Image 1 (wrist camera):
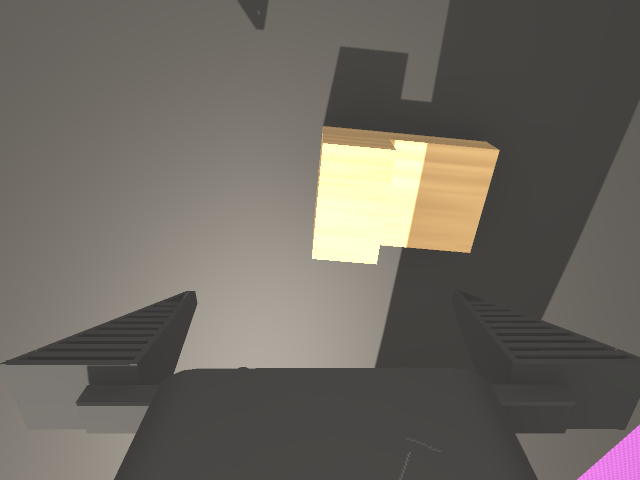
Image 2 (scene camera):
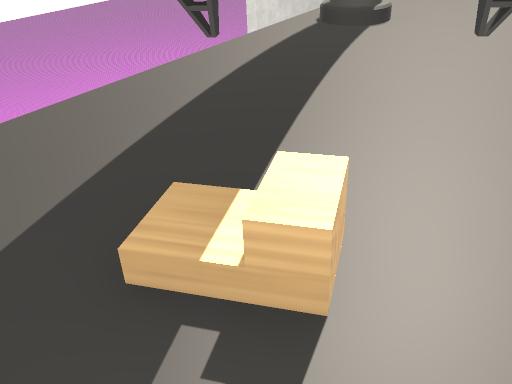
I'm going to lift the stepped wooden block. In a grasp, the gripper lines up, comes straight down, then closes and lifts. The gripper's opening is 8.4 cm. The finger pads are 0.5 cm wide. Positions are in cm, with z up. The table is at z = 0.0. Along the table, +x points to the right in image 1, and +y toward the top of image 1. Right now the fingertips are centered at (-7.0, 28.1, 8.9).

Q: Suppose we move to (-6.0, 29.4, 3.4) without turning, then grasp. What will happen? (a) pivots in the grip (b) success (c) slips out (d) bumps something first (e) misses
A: b
